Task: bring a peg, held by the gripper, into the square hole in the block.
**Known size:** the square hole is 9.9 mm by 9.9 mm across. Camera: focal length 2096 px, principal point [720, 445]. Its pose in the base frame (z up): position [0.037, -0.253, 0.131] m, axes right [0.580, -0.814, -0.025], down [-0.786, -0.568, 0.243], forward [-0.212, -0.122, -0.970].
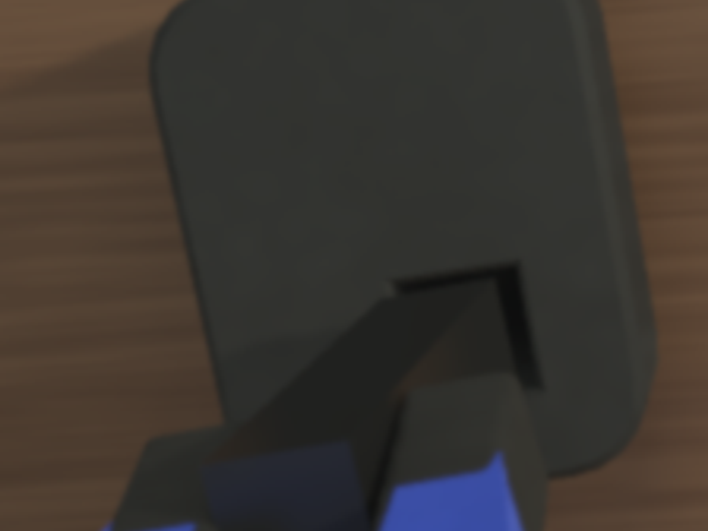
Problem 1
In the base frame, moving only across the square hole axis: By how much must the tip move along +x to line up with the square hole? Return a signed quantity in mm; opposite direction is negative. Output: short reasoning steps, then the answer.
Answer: Move right ≈ 0.1 mm, along [0.58, -0.81, 0.00]
Move down in the image ≈ 0.9 mm, along [-0.81, -0.58, 0.00]
x: 0.1 × 0.58 + 0.9 × -0.81 = -0.7 mm
Answer: -0.7

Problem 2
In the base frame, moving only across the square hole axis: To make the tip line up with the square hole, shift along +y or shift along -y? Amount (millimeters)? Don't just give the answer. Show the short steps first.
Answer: Move right ≈ 0.1 mm, along [0.58, -0.81, 0.00]
Move down in the image ≈ 0.9 mm, along [-0.81, -0.58, 0.00]
y: 0.1 × -0.81 + 0.9 × -0.58 = -0.6 mm
Answer: 0.6 mm -y

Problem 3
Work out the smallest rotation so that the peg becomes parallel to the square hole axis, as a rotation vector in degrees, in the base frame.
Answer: [1, 5, 0]

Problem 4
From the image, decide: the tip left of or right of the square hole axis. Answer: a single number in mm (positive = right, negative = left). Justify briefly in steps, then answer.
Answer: Tip at [450, 344], square hole at [465, 337]
Gap along the axis ≈ 7.2 mm
Pushed straight in, it lands at [464, 326]
Its miss has a component of 0.6 px left
Scale that way ≈ 12.72 px/mm
Offset = 0.6 / 12.72 = 0.0 mm
Answer: 0.0

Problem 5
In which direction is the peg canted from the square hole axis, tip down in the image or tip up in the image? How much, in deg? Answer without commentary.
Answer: 3° up

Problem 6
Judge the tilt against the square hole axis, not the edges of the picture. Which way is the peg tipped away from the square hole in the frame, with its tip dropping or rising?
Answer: rising

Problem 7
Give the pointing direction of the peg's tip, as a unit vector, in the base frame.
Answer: [0.08, -0.02, -1.00]

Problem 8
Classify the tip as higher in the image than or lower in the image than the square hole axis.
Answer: Higher

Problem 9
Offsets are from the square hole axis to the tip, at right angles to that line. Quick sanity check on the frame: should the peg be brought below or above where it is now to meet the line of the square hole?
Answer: Below

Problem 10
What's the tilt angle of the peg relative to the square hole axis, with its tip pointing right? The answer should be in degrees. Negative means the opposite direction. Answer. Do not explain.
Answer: 4

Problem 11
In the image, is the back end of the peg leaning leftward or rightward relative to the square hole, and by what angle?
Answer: Leftward, 4°
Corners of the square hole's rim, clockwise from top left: [391, 285], [516, 265], [539, 389], [415, 407]
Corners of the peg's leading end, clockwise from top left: [381, 298], [493, 278], [520, 390], [408, 409]
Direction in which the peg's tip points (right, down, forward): [0.09, -0.29, 0.95]
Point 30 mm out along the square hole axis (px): [399, 427]
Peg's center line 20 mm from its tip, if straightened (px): [405, 404]
